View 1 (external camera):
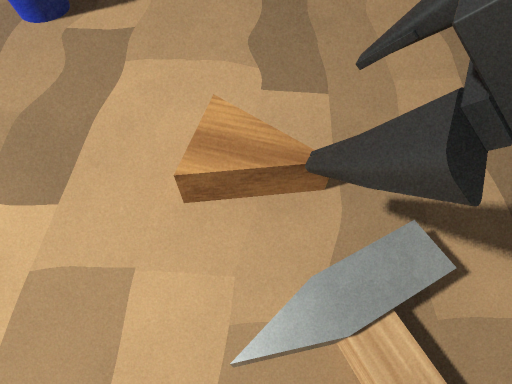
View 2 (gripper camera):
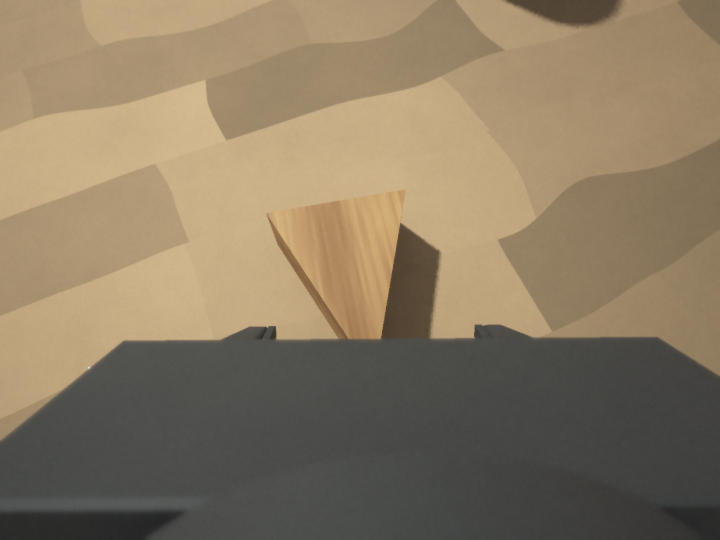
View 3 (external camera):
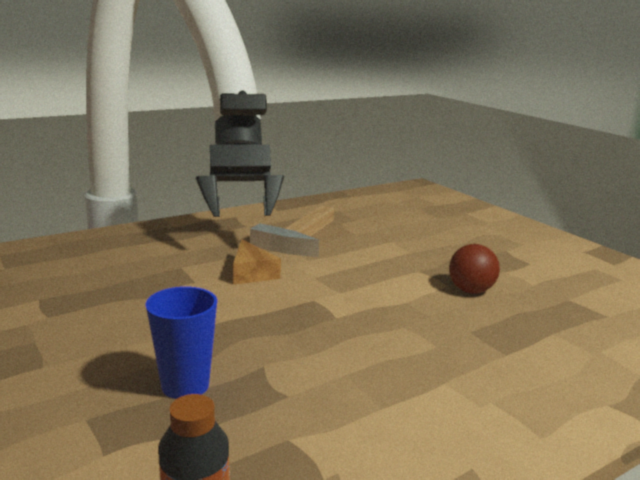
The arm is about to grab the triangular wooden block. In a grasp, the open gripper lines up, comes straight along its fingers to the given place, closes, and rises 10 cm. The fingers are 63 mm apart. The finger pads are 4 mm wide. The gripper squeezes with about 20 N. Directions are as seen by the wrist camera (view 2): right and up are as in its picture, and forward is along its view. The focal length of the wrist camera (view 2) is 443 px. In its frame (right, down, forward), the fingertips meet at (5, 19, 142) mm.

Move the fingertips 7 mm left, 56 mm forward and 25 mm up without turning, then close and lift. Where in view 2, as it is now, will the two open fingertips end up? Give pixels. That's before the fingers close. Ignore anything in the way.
(283, 258) and (424, 257)

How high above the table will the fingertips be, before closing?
28 mm

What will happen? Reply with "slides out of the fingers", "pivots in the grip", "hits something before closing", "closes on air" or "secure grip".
secure grip
